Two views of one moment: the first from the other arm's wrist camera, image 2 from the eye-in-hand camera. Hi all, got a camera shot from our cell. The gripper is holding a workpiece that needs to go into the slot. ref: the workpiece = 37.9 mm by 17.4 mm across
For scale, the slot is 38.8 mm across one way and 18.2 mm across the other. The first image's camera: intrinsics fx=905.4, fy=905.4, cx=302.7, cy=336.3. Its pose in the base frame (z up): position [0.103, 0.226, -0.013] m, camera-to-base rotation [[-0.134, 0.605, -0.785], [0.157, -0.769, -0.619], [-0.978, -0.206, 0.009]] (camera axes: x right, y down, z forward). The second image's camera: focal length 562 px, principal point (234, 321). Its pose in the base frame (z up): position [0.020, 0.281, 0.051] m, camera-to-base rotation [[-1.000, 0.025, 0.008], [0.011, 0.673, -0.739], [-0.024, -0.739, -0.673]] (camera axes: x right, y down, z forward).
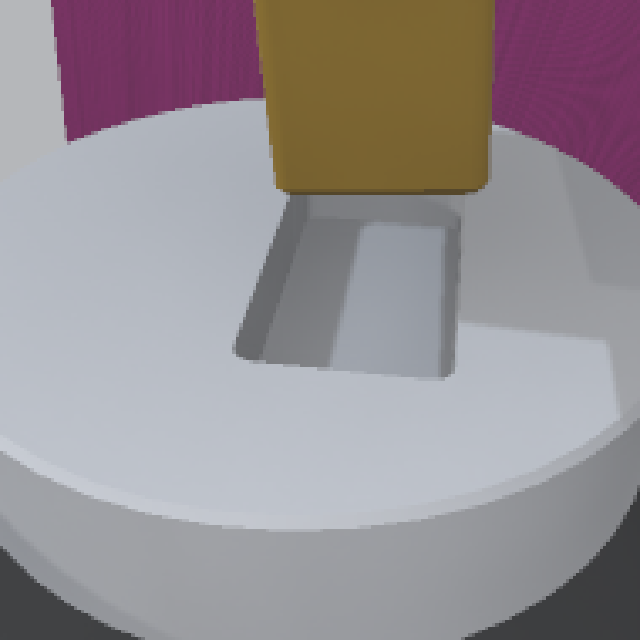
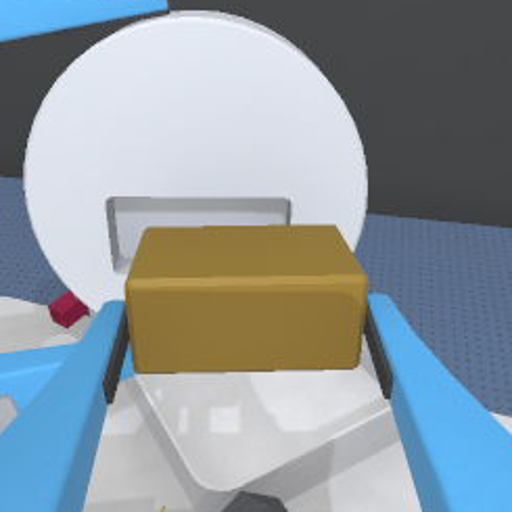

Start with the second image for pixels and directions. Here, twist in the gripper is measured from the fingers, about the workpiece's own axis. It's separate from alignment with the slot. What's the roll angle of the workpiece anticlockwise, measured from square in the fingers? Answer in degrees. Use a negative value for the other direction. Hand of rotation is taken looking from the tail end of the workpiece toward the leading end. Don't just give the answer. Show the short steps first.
Across its leading end, its midline runs from (151, 267) to (329, 264)
Square in the fingers, that would run from (151, 269) to (329, 262)
So it's rolled about 1° clockwise
Answer: -1

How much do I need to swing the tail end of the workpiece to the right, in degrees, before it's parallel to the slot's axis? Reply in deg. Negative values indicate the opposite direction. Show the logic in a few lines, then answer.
Leading end at (240, 265)
20 mm back along its center line: (245, 310)
If it were straight, that would be at (242, 318)
The difference has a component of 1.9 px to the right
At about 5.85 px/mm, that's 1.9 / 5.85 = 0.3 mm
Its tail end leans asin(0.3 / 20) = 1° that way, so its leading end points to the left
Answer: -1

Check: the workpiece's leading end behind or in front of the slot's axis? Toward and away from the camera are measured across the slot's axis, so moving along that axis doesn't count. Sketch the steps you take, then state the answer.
The second image: leading end at (240, 265), slot at (199, 237)
The first image: leading end at (396, 109), slot at (367, 243)
Let g be the gap along the axis, d the offset away from the second image's camera, and s the offset to the right in the second image
s ≈ 8.8 mm
In the second image it looks 4.5 mm out along the axis: 0.41 g + 0.91 d - 0.08 s = 4.5
In the first image it looks 13.0 mm out along the axis: 0.85 g - 0.07 d + 0.52 s = 13.0
Solving: g = 10.0 mm, d = 1.2 mm
Answer: Behind

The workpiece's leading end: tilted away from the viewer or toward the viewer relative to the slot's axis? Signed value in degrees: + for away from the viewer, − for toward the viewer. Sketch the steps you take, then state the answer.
If it were straight, the workpiece would be seen about 27° from end-on
It's seen about 22° from end-on
Its tail end leans 27 - 22 = 5° toward the viewer, so its leading end points away from the viewer
Answer: 5

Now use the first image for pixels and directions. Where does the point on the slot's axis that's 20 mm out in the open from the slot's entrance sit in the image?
(375, 37)

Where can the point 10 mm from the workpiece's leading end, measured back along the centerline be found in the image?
(392, 4)

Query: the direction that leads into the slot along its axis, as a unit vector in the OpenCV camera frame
[0.01, 0.79, 0.61]

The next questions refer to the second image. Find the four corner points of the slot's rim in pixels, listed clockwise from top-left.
(104, 196), (292, 197), (287, 275), (113, 275)

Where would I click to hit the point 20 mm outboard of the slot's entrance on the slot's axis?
(194, 282)

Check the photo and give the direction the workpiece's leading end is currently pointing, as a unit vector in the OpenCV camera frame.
[-0.03, -0.47, 0.88]

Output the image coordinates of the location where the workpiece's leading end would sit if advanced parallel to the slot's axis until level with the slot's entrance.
(240, 244)

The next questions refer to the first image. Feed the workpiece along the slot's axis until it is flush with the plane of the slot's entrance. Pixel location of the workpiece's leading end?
(391, 200)

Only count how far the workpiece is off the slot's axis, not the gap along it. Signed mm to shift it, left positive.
2.2 mm

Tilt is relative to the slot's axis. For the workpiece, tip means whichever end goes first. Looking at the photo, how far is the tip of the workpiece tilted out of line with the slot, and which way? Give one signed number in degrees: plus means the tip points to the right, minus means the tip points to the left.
5°
